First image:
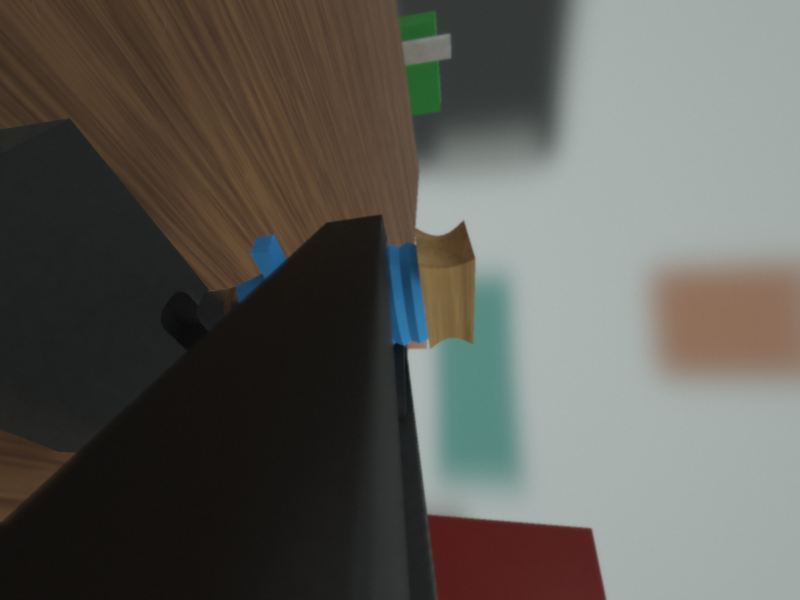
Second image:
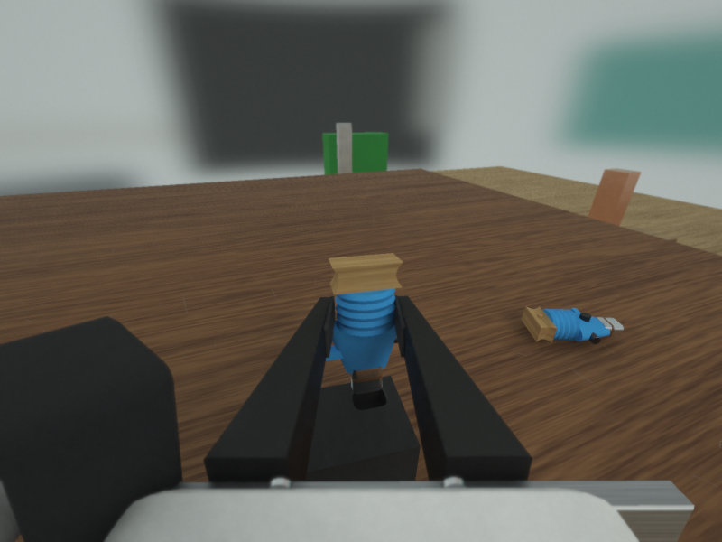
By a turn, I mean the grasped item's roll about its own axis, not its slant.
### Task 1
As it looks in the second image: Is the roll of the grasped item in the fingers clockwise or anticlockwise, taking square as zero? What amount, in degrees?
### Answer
13 degrees anticlockwise
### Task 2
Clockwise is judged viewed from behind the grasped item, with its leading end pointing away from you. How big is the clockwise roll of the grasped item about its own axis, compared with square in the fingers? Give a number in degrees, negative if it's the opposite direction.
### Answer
-13
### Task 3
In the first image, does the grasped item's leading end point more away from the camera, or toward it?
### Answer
Away
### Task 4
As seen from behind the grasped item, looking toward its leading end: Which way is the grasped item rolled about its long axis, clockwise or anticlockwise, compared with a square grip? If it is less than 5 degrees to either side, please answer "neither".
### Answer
Anticlockwise
